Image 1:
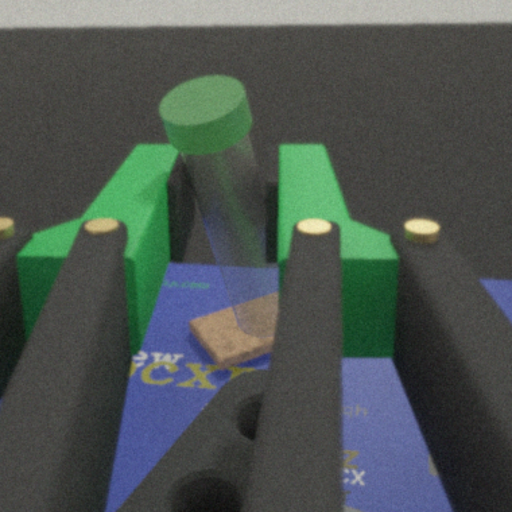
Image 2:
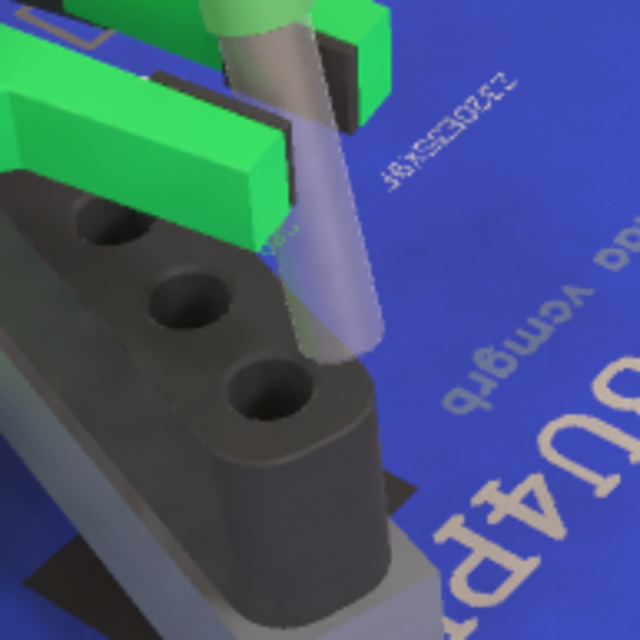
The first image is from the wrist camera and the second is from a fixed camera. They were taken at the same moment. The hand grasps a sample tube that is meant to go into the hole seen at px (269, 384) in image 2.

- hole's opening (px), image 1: (267, 416)
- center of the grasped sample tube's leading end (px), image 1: (265, 316)
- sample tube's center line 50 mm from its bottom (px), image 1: (214, 143)
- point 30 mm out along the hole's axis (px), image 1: (260, 300)
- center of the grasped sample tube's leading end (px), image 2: (342, 342)
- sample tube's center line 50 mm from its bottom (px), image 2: (266, 35)
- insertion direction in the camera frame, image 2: [0.07, 0.67, 0.74]
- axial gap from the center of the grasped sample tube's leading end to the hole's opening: 15.7 mm
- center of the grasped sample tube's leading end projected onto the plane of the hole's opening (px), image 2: (350, 416)
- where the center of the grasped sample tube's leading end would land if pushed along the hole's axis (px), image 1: (268, 372)

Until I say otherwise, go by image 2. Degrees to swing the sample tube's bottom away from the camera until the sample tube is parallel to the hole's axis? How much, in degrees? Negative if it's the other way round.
+15

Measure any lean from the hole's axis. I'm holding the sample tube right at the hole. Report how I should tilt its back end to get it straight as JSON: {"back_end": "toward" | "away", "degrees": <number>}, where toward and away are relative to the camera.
{"back_end": "toward", "degrees": 15}

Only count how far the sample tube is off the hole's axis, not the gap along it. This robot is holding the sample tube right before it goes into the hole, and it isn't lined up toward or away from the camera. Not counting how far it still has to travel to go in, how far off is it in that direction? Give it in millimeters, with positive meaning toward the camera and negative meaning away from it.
+9.1 mm

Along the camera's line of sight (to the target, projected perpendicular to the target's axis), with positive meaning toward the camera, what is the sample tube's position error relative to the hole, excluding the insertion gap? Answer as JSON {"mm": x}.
{"mm": 9.1}

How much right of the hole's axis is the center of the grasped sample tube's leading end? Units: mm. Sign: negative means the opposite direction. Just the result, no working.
+12.0

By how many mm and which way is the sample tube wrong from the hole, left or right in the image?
12.0 mm right

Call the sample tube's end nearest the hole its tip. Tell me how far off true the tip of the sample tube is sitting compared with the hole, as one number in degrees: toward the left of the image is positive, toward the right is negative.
-7°

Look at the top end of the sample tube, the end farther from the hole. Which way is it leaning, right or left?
Left
